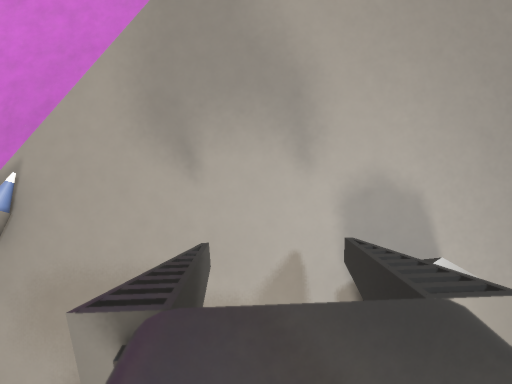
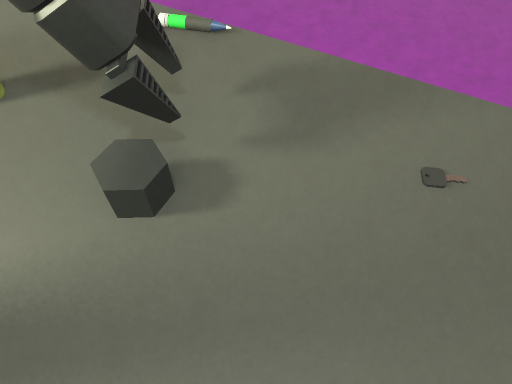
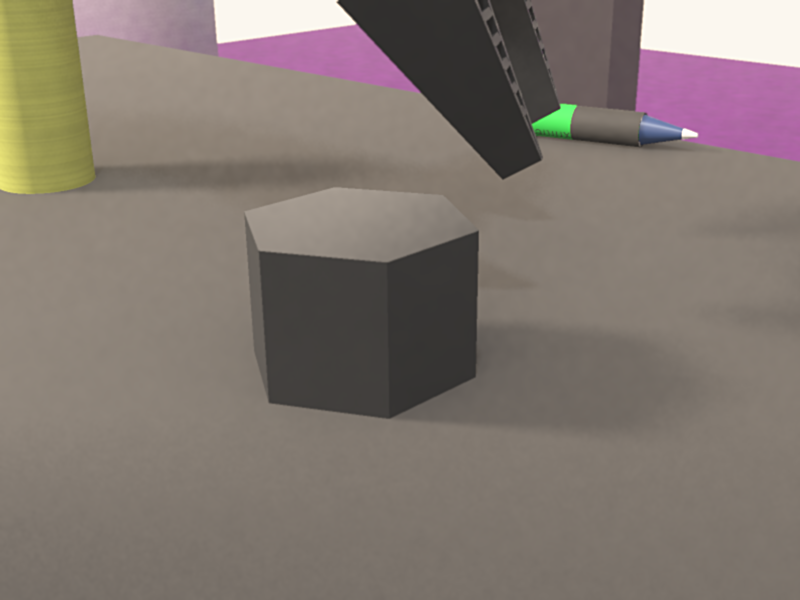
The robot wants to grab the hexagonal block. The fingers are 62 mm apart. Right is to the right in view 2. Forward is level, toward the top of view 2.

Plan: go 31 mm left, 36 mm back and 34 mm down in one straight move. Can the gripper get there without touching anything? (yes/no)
no
